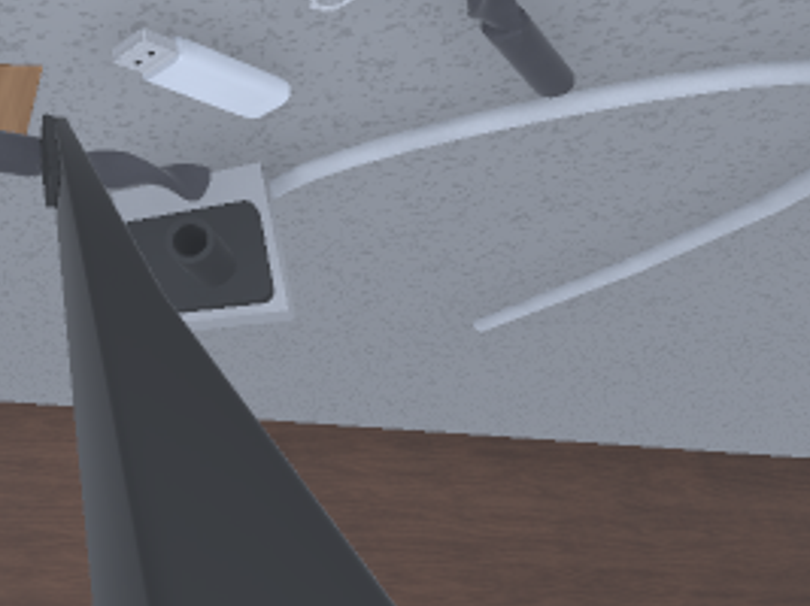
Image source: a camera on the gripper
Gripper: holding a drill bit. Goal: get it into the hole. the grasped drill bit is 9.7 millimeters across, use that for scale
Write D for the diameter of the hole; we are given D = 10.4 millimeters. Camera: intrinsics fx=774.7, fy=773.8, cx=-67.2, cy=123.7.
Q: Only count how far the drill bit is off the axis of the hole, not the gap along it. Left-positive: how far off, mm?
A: -16.0 mm
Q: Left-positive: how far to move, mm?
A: 16.0 mm
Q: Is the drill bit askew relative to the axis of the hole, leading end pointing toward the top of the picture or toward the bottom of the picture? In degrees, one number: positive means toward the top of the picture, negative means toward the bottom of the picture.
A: +3
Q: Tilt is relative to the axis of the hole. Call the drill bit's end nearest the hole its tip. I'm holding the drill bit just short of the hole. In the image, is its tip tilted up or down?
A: Up
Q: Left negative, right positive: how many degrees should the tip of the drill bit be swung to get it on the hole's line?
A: -34°
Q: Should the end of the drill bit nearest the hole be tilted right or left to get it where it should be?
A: left
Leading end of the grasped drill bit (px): (202, 184)
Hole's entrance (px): (189, 239)
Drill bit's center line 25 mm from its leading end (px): (122, 171)
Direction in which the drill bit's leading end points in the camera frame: [0.91, 0.16, 0.38]
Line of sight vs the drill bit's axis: 48 deg
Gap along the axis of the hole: 44.4 mm
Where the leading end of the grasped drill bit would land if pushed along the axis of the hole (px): (244, 239)
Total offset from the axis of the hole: 16.4 mm
